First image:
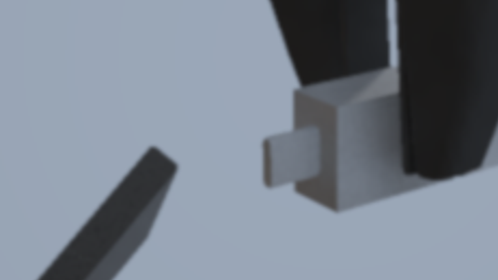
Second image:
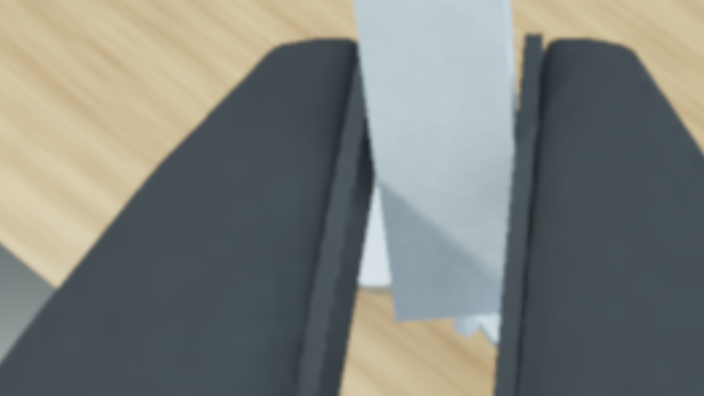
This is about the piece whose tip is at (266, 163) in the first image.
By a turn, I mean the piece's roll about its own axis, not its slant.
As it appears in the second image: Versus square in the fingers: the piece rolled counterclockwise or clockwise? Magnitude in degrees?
5° counterclockwise
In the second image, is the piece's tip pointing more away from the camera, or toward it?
Away
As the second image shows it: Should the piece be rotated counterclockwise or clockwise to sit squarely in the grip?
Clockwise
